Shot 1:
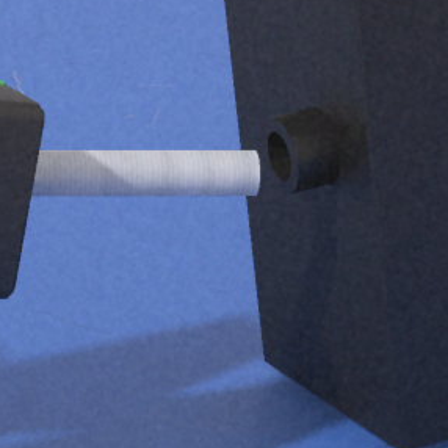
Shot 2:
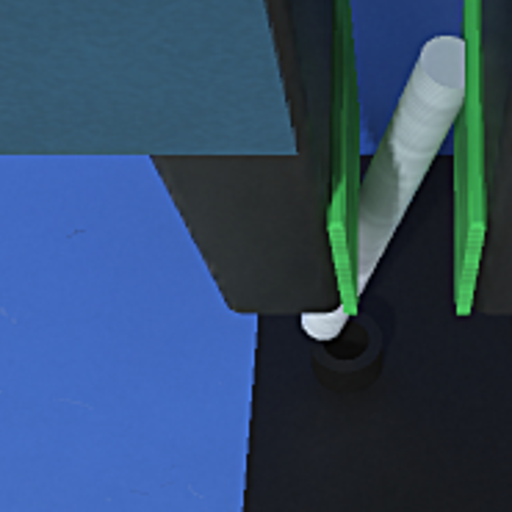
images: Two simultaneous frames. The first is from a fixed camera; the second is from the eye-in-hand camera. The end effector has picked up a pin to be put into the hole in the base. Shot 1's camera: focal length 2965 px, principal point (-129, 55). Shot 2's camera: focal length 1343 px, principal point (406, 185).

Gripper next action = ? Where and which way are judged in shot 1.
Swing the pin's tail end 13.8° toward the bottom of the picture and 9.6° toward the viewer, pivoting on its tip. Move the pin 1 mm toward the top of the picture and 3 mm away from the viewer. Then push it straight in.
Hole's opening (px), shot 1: (279, 156)
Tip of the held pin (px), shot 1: (254, 173)
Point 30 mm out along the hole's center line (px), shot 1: (48, 214)
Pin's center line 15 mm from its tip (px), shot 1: (129, 173)
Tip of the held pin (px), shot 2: (322, 319)
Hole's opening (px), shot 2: (346, 340)
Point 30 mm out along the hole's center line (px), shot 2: (336, 202)
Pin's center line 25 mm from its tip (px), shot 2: (363, 238)
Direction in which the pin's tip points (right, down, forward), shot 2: [-0.23, 0.45, 0.86]
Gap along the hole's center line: 5 mm
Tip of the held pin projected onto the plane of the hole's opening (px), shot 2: (324, 338)
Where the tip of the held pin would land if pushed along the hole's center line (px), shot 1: (290, 163)
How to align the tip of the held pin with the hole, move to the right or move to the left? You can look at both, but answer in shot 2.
Right
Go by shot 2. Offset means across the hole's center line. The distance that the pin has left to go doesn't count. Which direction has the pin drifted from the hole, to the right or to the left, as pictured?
It has drifted to the left.
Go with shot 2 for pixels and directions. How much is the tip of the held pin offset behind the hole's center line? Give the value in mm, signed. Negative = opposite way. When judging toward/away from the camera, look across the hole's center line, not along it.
1
